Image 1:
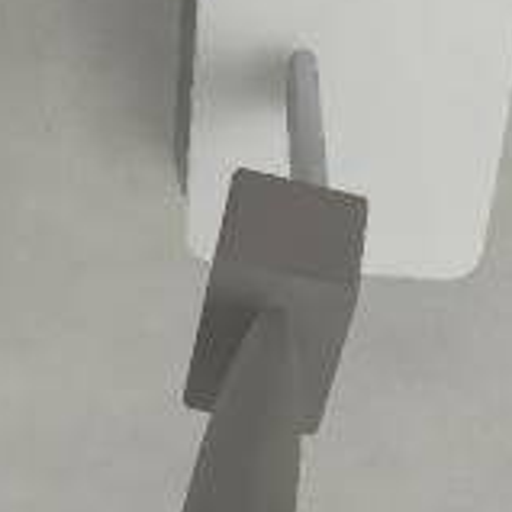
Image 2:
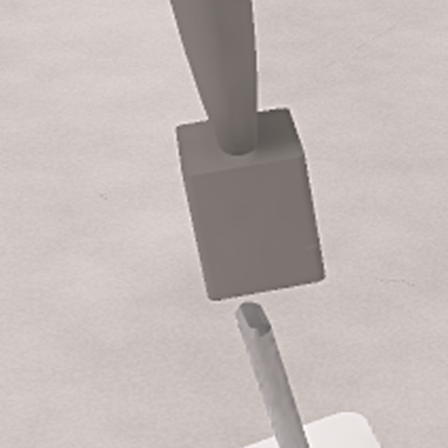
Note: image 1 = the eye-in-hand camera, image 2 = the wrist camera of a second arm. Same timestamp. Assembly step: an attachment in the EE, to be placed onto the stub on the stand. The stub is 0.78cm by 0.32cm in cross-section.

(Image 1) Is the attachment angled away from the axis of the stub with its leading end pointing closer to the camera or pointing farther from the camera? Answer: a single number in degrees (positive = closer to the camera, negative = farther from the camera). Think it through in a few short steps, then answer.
Leading end at [284, 255]
30 mm back along its center line: [246, 466]
If it were straight, that would be at [292, 438]
The difference has a component of 28.0 px farther from the camera
At about 9.76 px/mm, that's 28.0 / 9.76 = 2.9 mm
Its tail end leans asin(2.9 / 30) = 6° that way, so its leading end points closer to the camera
Final answer: 6

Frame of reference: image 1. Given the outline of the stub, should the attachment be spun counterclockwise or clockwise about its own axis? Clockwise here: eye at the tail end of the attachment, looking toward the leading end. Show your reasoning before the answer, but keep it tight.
Across its leading end, its midline runs from [218, 240] to [349, 271]
Matched to the stub, that would run from [217, 247] to [351, 264]
So it's rolled about 7° clockwise
Final answer: counterclockwise

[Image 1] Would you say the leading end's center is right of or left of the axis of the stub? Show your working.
Leading end at [284, 255], stub at [312, 226]
Gap along the axis ≈ 6.1 mm
Pushed straight on, it lands at [282, 225]
Its miss has a component of 29.2 px left
Scale that way ≈ 10.07 px/mm
Offset = 29.2 / 10.07 = 2.9 mm
Final answer: left

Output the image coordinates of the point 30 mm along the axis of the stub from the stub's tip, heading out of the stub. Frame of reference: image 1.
[324, 397]

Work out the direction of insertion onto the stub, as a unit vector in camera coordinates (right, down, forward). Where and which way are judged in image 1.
[-0.01, -0.64, 0.77]

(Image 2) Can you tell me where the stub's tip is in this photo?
[251, 314]

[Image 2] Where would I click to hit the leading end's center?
[261, 262]

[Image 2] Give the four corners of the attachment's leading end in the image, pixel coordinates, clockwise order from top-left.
[199, 243], [308, 224], [327, 281], [208, 303]

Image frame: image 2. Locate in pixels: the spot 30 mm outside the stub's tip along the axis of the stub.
[175, 81]

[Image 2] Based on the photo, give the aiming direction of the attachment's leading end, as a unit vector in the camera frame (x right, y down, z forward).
[0.10, 0.87, 0.48]

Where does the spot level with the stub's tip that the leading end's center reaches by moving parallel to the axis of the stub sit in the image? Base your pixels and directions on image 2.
[274, 306]
